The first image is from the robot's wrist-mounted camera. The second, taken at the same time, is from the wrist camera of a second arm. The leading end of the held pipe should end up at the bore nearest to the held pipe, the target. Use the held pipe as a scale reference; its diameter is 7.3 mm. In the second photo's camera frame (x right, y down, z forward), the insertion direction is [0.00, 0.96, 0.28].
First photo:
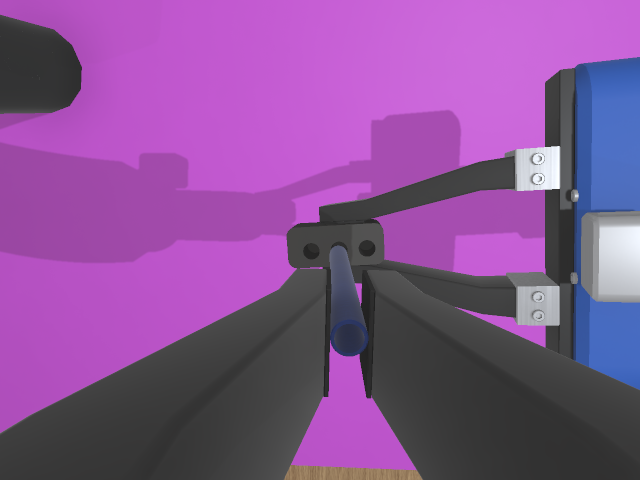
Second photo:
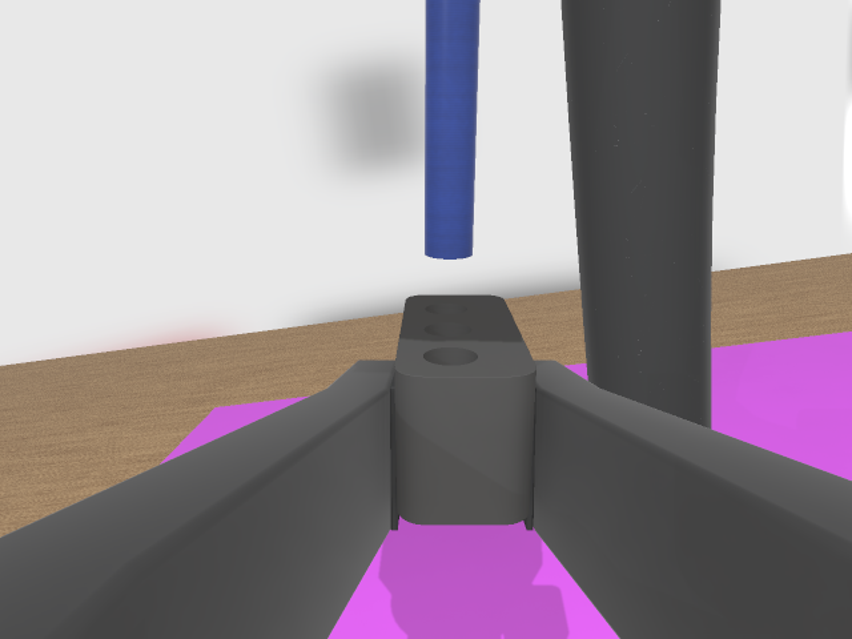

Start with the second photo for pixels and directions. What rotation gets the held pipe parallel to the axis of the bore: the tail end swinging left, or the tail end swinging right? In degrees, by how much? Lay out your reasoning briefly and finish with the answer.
Tip at (448,253)
30 mm back along its center line: (452,37)
If it were straight, that would be at (450,38)
The difference has a component of 1.8 px right
At about 7.3 px/mm, that's 1.8 / 7.3 = 0.2 mm
Its tail end leans asin(0.2 / 30) = 0° that way
=> 0 degrees

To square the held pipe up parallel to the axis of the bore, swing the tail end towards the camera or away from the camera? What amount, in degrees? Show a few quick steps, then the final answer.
If it were straight, the held pipe would be seen about 80° from end-on
It's seen about 77° from end-on
Its tail end leans 80 - 77 = 3° towards the camera, so its tip points away from the camera
=> Away, 3 degrees

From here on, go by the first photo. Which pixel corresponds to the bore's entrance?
(339,249)

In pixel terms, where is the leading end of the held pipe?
(338,254)

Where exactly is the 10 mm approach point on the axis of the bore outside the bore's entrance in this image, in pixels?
(338,253)

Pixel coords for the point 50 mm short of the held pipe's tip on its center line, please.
(341,278)

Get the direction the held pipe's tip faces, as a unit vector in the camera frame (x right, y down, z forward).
[0.01, -0.12, 0.99]

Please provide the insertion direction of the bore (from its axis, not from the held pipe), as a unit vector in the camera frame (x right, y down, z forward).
[0.07, -0.13, 0.99]

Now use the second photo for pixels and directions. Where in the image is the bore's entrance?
(448,329)

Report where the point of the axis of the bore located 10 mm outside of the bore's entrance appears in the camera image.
(448,267)

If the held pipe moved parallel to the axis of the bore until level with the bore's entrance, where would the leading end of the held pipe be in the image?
(448,329)

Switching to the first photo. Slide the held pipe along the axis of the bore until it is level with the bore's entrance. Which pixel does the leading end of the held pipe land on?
(339,249)

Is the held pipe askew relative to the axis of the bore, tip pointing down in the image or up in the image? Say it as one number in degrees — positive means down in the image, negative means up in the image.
1
